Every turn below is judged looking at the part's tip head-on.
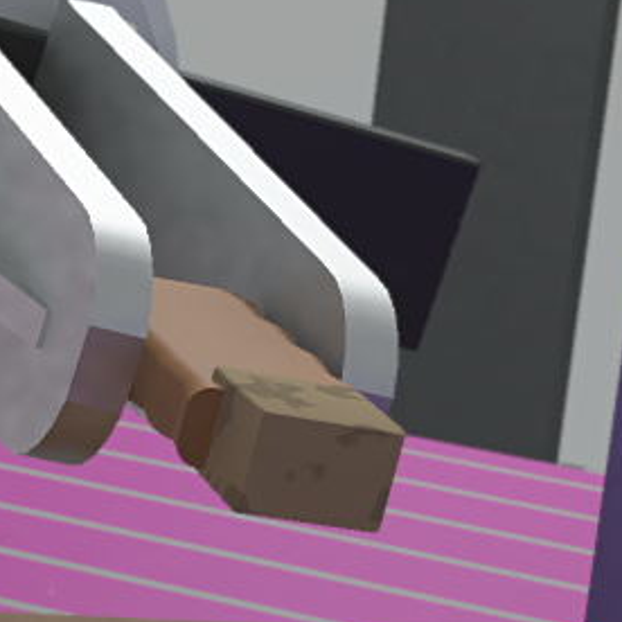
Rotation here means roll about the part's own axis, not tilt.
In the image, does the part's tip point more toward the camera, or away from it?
Toward

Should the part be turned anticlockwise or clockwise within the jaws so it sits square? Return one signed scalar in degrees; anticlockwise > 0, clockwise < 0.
-4

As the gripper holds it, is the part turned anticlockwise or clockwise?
Anticlockwise
